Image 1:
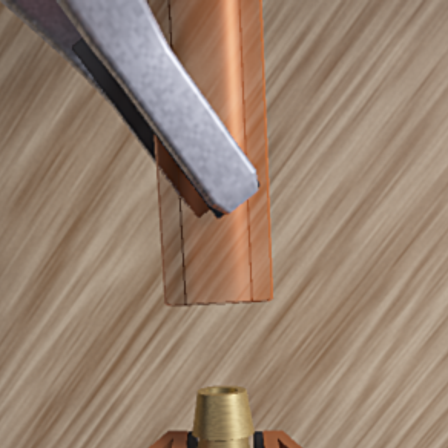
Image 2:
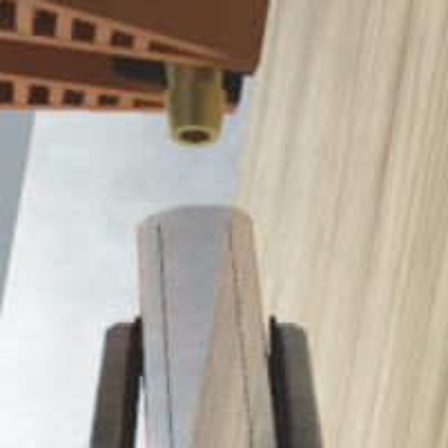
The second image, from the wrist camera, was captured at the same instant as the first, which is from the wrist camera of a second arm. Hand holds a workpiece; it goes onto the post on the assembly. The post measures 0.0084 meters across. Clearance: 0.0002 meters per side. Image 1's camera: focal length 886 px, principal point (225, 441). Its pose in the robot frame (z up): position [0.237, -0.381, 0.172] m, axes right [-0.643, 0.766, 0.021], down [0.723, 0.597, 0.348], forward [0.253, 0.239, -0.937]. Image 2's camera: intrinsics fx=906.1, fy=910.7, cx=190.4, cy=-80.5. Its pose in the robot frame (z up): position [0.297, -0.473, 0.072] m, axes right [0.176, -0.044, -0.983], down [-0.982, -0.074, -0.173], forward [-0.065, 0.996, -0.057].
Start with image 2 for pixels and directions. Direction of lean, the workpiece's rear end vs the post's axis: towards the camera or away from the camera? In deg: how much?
towards, 0.1°
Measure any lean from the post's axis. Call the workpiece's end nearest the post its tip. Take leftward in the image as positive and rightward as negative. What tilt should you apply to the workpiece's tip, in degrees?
-4.9°
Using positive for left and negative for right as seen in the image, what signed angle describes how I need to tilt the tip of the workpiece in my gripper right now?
-4.9°
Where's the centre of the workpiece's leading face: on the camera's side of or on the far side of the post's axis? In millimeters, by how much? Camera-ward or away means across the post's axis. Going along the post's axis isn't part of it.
0.0 mm
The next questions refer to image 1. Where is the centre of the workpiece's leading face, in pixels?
(219, 303)
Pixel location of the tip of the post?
(221, 390)
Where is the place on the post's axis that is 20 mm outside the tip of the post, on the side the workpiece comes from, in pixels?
(216, 235)
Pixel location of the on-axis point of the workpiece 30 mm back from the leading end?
(206, 57)
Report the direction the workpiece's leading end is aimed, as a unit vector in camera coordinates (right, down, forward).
[0.05, 0.98, 0.18]
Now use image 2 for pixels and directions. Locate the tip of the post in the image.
(194, 136)
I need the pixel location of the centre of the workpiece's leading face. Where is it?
(194, 224)
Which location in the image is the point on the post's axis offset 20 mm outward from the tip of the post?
(193, 297)
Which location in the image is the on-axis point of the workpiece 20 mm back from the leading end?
(208, 408)
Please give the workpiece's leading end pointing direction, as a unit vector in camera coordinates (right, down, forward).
[-0.08, -0.79, 0.61]
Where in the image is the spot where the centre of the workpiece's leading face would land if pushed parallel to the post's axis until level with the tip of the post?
(194, 136)
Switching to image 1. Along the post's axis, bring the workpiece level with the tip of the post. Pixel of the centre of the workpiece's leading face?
(221, 390)
